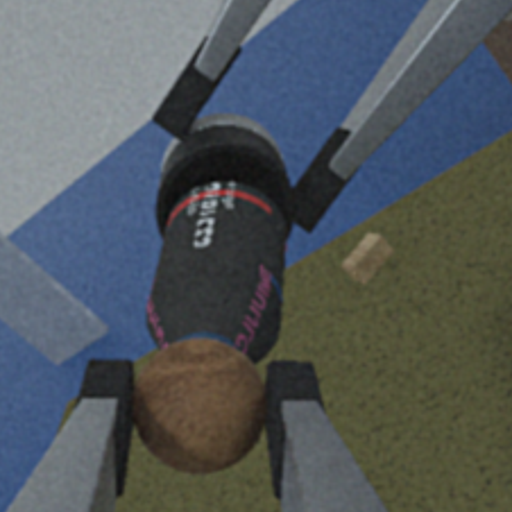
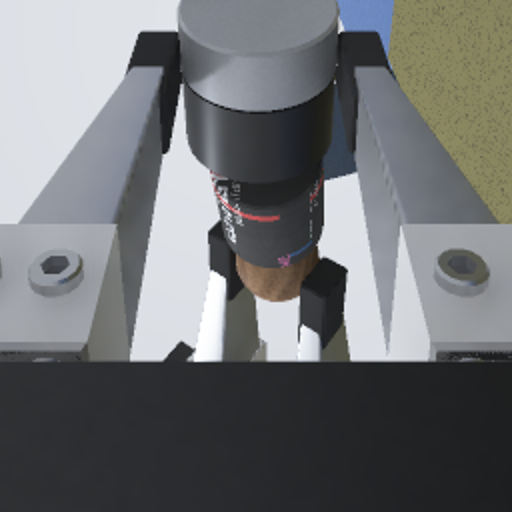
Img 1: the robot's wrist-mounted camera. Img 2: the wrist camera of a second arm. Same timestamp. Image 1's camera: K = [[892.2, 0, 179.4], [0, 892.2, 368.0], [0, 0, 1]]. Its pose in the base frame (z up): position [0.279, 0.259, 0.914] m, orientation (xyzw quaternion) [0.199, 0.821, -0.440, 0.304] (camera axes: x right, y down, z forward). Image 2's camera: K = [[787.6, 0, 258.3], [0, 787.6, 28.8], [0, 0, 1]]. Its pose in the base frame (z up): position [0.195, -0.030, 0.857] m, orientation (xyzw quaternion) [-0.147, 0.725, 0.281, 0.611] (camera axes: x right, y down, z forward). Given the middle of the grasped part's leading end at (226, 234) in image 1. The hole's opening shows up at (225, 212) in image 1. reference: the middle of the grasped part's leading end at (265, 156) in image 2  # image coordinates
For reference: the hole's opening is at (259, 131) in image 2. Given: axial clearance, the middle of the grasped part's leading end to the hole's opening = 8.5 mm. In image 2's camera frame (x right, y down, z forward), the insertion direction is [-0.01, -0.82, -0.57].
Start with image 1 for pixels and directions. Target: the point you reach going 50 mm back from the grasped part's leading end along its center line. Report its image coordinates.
(200, 401)
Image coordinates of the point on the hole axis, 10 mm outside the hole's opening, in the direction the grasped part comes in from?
(226, 227)
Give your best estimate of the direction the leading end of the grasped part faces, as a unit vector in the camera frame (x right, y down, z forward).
[0.13, -0.66, 0.74]
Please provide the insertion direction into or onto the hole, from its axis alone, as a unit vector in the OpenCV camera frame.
[0.03, -0.45, 0.89]
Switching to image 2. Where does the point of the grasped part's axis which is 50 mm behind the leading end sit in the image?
(277, 256)
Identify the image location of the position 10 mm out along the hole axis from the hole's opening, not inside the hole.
(259, 166)
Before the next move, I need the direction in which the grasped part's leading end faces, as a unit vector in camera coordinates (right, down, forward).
[-0.07, -0.64, -0.76]
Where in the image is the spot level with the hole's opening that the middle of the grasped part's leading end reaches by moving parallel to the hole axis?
(265, 126)
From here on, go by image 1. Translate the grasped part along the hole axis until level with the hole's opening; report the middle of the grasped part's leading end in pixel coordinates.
(225, 221)
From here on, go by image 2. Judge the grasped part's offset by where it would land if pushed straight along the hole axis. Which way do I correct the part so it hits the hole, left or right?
left
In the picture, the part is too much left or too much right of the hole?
Too much right
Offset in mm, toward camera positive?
-1.4 mm
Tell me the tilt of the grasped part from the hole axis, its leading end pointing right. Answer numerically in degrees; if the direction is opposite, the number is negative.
-3
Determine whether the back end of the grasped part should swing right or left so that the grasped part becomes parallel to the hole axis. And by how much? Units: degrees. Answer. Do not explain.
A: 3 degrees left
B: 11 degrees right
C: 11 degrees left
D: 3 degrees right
A
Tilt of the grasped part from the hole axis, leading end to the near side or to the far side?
Near side
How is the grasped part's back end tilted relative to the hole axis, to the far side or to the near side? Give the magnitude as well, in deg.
Far side, 15 degrees
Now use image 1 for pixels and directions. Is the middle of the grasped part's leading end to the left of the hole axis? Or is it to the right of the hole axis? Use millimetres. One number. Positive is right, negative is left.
0.0
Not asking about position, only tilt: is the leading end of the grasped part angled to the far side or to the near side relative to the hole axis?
Near side
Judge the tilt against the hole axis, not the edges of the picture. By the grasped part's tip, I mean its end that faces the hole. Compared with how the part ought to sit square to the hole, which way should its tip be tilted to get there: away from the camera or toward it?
Away from the camera
